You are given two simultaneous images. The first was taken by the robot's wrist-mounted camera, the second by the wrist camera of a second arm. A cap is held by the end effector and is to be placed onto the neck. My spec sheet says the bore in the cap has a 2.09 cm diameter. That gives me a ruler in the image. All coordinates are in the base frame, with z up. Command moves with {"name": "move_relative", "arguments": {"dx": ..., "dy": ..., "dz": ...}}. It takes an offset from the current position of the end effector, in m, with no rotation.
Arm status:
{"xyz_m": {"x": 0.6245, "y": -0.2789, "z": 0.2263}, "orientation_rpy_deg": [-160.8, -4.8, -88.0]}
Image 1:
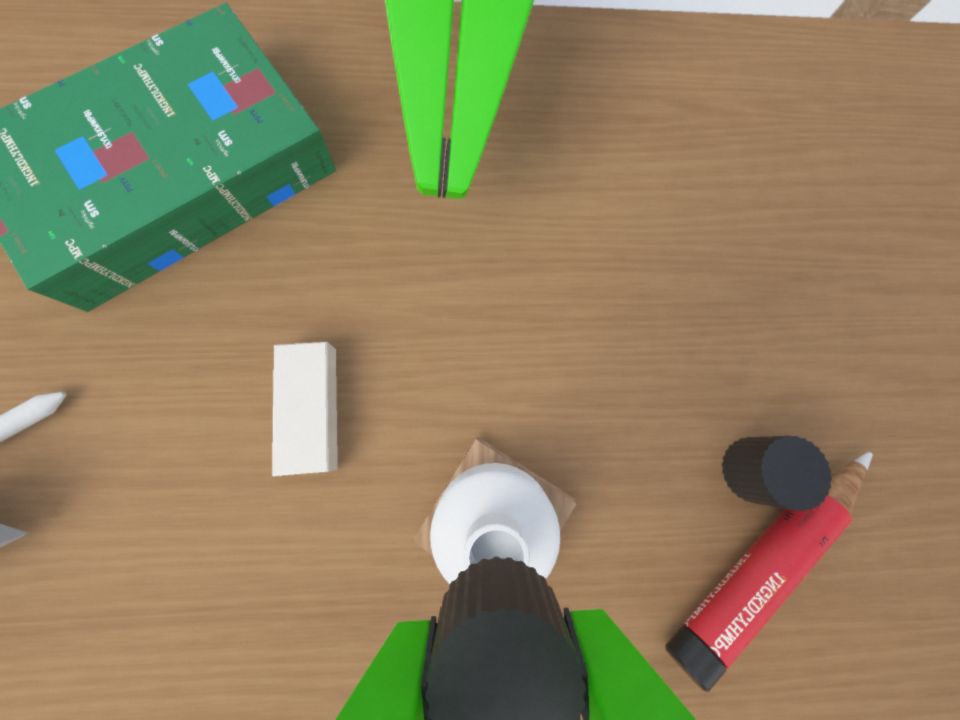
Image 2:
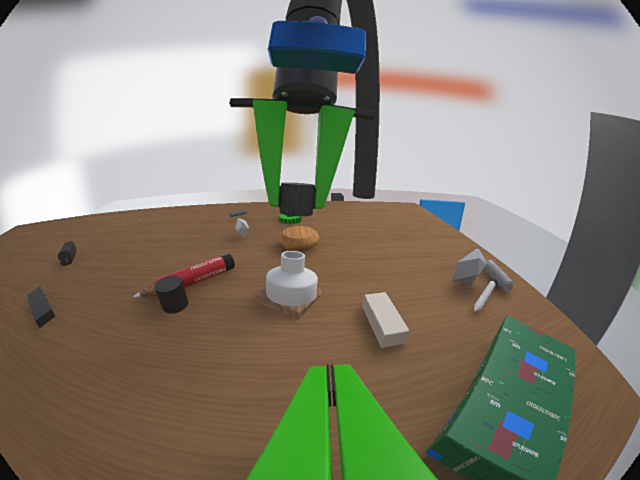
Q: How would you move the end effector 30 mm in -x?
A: {"name": "move_relative", "arguments": {"dx": -0.0300, "dy": 0.0000, "dz": 0.0000}}
